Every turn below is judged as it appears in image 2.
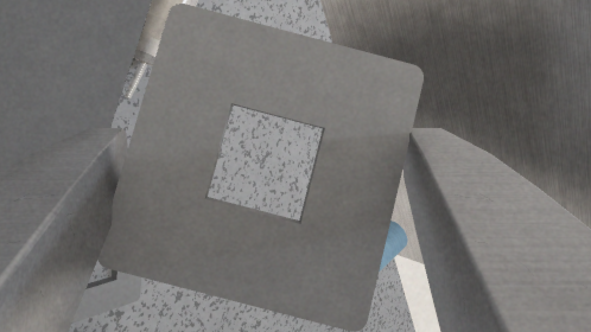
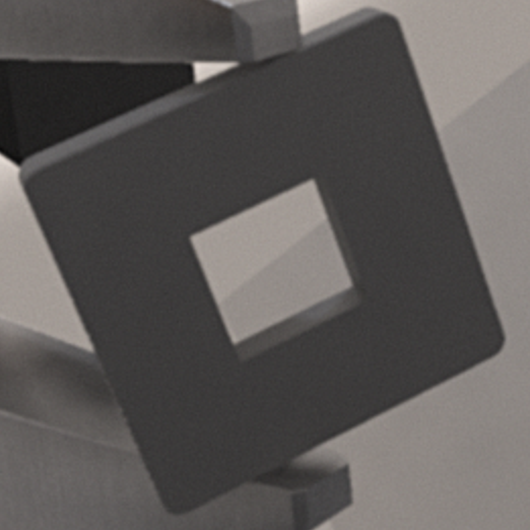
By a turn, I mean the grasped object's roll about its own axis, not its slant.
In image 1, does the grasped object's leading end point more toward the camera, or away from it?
Away
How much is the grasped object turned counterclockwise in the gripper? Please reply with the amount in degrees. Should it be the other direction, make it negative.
+15
